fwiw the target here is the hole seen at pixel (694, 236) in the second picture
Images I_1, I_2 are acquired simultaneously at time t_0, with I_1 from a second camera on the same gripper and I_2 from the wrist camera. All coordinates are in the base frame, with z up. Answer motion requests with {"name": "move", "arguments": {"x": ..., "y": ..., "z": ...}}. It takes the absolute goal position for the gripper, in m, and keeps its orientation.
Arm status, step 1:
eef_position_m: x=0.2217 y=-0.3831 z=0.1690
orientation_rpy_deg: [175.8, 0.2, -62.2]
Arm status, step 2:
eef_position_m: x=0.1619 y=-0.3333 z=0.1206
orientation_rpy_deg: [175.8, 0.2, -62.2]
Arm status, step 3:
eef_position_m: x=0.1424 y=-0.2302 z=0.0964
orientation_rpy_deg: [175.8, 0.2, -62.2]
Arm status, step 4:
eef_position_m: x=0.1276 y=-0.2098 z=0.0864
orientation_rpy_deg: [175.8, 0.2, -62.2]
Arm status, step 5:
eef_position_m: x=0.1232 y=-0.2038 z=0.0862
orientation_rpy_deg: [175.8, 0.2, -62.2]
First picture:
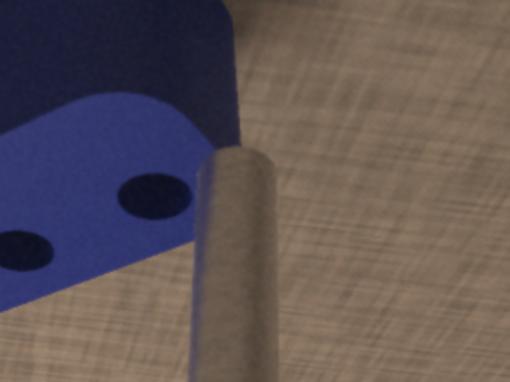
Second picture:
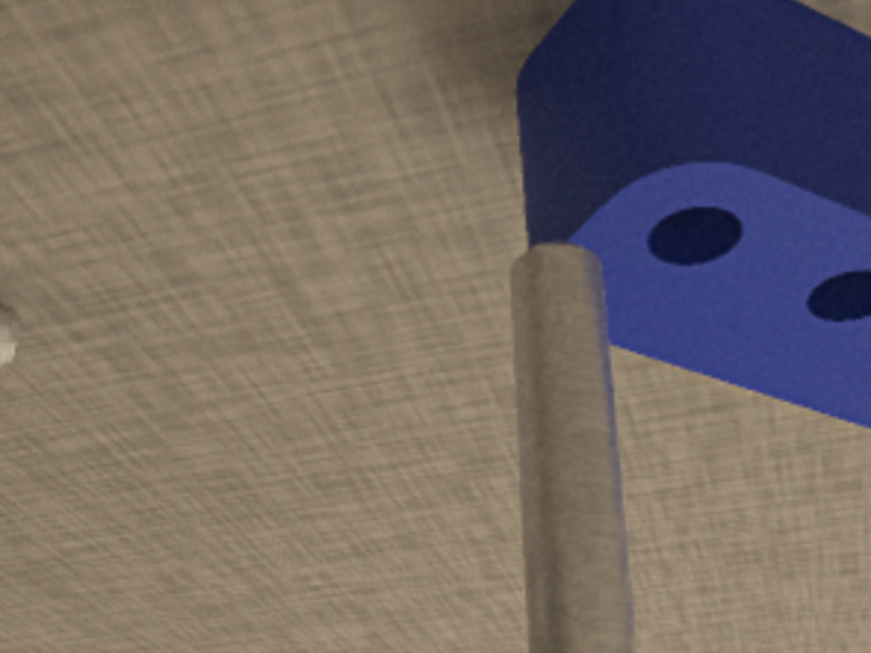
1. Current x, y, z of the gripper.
x=0.1232 y=-0.2038 z=0.0862

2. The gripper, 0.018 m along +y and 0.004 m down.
{"name": "move", "arguments": {"x": 0.1232, "y": -0.1858, "z": 0.0822}}

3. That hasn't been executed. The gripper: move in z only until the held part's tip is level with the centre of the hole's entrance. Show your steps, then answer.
Now at x=0.1232 y=-0.2038 z=0.0862
Move by x=0.0000 y=0.0000 z=-0.0051
x: 0.1232 + 0.0000 = 0.1232
y: -0.2038 + 0.0000 = -0.2038
z: 0.0862 - 0.0051 = 0.0811
Answer: {"name": "move", "arguments": {"x": 0.1232, "y": -0.2038, "z": 0.0811}}

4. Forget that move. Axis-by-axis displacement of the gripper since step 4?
x=-0.0044 y=0.0060 z=-0.0002
